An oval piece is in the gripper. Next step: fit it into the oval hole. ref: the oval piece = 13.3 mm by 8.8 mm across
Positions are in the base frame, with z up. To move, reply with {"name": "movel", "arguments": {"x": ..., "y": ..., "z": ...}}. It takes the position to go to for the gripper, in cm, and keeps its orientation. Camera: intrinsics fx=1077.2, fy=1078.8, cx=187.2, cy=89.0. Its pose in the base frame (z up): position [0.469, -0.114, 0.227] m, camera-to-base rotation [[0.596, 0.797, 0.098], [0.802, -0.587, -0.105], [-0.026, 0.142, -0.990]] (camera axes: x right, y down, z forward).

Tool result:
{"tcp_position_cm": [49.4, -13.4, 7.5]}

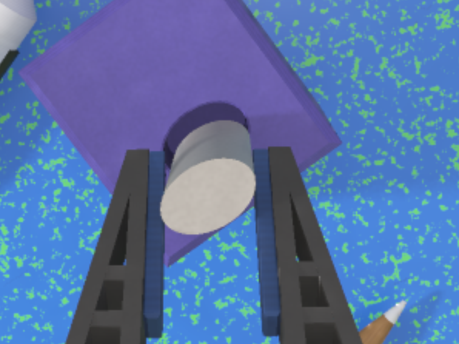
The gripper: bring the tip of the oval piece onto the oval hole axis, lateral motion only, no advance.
{"name": "movel", "arguments": {"x": 49.2, "y": -13.4, "z": 7.5}}

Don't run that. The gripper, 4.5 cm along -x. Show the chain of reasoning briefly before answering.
Now at [49.4, -13.4, 7.5]
Move by [-4.5, 0.0, 0.0]
x: 49.4 - 4.5 = 44.9
y: -13.4 + 0.0 = -13.4
z: 7.5 + 0.0 = 7.5
So: {"name": "movel", "arguments": {"x": 44.9, "y": -13.4, "z": 7.5}}
